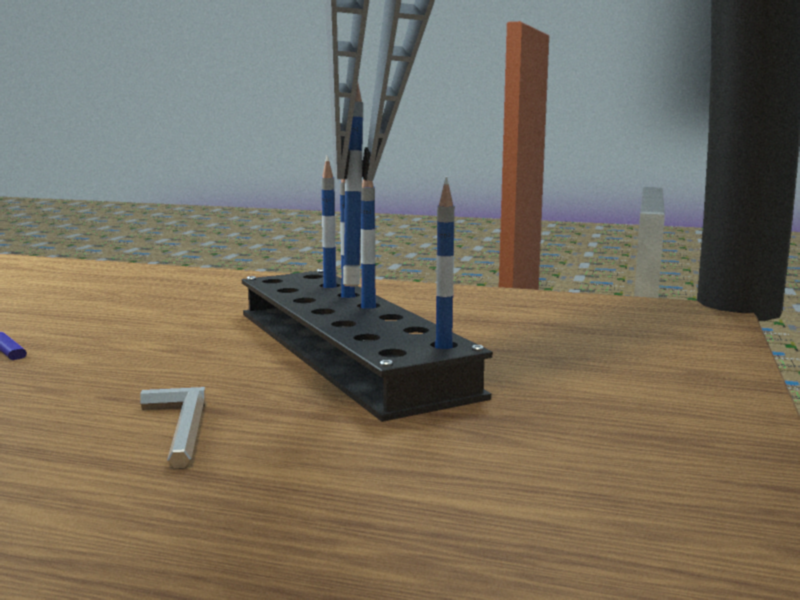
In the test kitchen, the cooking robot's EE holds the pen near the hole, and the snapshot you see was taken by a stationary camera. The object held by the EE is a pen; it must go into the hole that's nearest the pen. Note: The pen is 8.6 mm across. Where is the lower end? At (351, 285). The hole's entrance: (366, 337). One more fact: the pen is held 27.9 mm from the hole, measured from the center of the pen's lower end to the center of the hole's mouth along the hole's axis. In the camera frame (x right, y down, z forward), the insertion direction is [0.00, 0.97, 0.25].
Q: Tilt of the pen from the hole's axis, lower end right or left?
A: Left
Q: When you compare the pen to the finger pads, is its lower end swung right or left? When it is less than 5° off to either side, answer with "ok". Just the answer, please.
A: ok
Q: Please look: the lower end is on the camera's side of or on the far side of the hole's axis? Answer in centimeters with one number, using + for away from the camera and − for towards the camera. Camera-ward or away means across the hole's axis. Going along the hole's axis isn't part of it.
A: +0.14
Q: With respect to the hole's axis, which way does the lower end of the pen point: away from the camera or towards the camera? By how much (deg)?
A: Towards, 9°
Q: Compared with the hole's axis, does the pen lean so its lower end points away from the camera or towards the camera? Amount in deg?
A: Towards, 9°
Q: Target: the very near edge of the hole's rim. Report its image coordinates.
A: (366, 341)
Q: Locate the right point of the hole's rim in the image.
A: (380, 337)
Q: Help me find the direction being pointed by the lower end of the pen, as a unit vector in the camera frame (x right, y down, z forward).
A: [-0.03, 1.00, 0.08]
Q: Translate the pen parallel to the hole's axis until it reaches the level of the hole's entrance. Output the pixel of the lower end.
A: (352, 337)
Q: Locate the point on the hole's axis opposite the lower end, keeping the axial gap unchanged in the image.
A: (366, 286)
